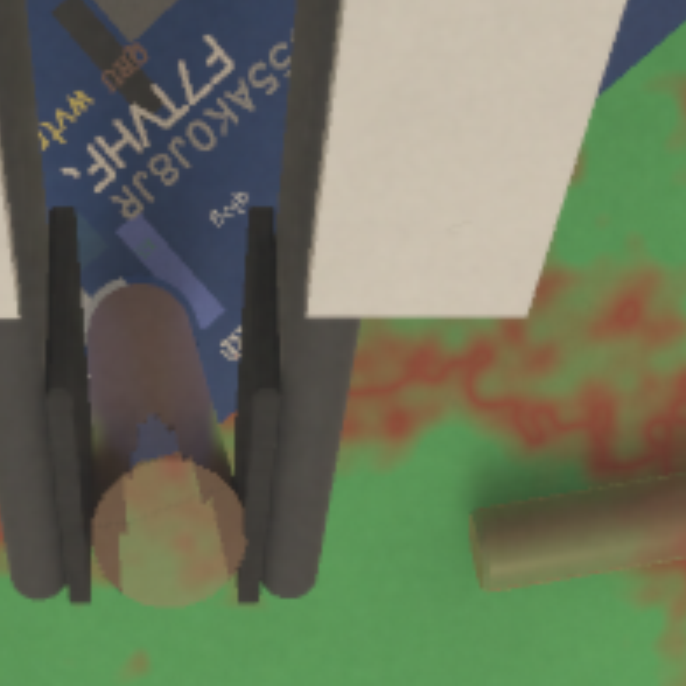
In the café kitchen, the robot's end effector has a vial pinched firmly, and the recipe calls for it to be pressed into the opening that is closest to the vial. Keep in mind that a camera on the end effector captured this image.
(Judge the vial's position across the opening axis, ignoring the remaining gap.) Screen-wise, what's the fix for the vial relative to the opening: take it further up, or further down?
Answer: Take it further down on the screen.
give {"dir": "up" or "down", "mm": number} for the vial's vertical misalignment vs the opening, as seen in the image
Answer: {"dir": "up", "mm": 1.1}
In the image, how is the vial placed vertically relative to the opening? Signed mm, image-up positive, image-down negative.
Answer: +1.1 mm
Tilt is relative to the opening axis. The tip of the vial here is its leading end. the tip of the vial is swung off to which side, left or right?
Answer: left
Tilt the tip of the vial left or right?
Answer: Right
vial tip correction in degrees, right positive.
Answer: 2.4
